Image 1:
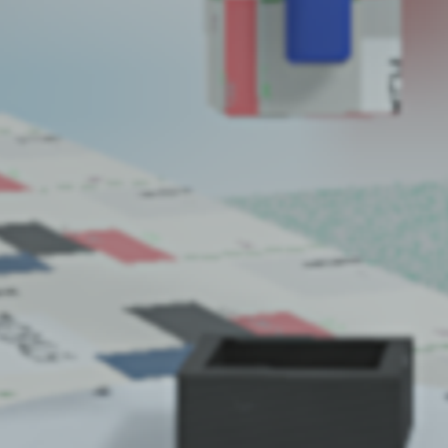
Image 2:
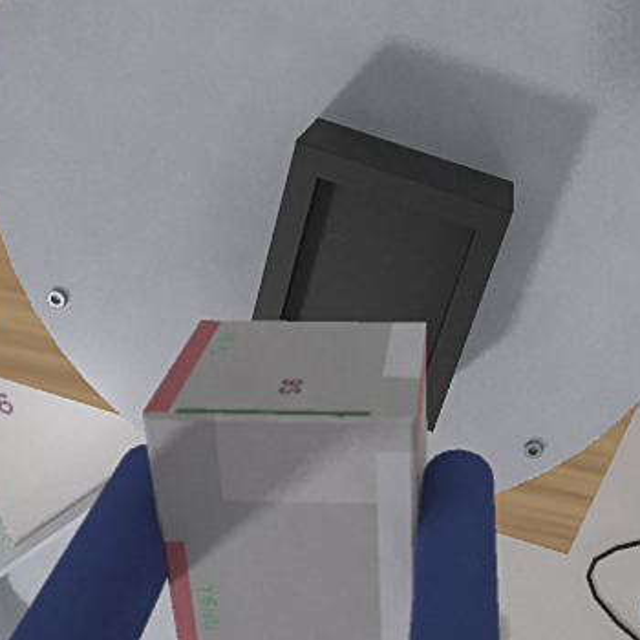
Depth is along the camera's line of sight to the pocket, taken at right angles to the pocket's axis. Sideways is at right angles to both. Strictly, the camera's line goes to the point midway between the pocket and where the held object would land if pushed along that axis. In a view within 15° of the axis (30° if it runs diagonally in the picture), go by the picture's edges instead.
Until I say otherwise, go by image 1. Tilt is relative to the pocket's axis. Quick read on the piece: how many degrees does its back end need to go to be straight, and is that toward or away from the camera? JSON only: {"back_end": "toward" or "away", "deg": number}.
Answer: {"back_end": "toward", "deg": 3}
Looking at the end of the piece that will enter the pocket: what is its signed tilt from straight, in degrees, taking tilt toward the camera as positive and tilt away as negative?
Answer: 3°
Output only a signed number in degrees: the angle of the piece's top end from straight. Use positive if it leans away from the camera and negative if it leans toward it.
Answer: 3
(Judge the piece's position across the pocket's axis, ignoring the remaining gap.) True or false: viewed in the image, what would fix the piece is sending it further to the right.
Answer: False
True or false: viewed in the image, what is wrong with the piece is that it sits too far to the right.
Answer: True
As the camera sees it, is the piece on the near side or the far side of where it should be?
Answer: the far side
